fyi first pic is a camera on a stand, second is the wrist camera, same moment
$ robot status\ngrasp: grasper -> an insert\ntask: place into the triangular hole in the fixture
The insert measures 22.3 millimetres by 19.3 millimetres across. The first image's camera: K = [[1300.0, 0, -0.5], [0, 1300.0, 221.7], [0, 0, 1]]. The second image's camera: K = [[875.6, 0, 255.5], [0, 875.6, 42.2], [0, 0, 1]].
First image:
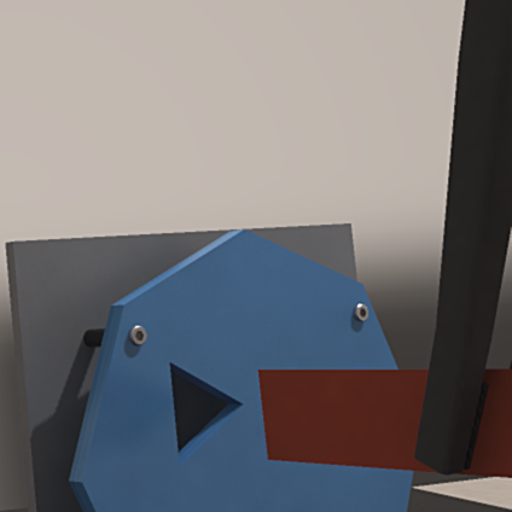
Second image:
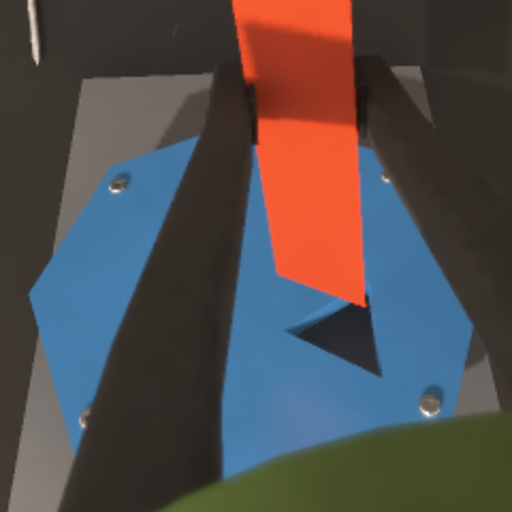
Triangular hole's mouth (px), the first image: [198, 410]
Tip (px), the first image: [279, 410]
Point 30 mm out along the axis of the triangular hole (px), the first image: [275, 412]
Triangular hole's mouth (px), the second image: [344, 328]
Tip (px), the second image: [331, 269]
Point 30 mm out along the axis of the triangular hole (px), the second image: [349, 261]
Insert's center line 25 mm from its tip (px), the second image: [325, 203]
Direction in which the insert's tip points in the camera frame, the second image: [0.11, 0.74, 0.66]
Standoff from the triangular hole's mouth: 26.8 mm
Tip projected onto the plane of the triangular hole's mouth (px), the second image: [328, 328]
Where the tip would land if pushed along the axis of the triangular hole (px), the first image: [210, 409]
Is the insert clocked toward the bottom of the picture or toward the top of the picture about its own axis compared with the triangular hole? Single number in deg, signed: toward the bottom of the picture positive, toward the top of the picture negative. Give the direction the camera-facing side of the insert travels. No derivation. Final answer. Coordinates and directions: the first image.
2
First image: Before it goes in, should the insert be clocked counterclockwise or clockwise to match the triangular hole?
clockwise
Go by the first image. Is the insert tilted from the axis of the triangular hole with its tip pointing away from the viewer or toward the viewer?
Toward
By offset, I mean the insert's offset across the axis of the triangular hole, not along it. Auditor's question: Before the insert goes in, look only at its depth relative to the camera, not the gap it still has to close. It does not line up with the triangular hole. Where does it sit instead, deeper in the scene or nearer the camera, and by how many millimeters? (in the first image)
Deeper in the scene, 4.1 mm
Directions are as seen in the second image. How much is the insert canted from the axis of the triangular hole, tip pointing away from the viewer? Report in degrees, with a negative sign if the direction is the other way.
0
